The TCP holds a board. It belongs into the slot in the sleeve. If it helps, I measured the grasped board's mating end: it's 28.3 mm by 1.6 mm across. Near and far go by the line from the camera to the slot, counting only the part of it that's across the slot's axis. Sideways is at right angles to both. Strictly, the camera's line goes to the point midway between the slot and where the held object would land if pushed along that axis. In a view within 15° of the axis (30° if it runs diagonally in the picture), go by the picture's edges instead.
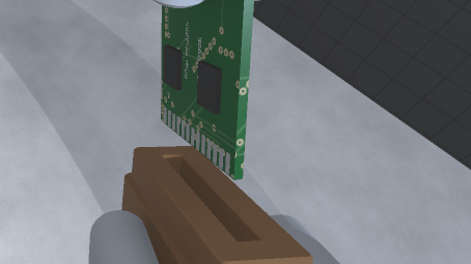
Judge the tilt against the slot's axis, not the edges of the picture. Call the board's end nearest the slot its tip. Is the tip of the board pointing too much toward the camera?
No

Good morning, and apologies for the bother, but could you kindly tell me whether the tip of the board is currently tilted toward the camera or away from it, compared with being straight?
Away

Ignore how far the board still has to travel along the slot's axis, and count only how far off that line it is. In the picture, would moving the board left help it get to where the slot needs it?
No

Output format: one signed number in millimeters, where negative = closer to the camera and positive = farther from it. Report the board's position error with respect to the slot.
5.3

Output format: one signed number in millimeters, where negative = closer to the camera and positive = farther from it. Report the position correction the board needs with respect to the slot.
-5.3

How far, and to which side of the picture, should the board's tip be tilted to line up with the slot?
4.8° to the left

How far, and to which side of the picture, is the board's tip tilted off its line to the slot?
4.8° to the right

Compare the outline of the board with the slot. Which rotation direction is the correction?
Clockwise

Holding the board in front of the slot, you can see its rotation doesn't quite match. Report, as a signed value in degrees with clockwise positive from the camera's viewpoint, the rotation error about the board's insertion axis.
-3.5 degrees

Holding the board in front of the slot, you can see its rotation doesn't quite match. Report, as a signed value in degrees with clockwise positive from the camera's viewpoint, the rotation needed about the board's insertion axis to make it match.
+3.5 degrees
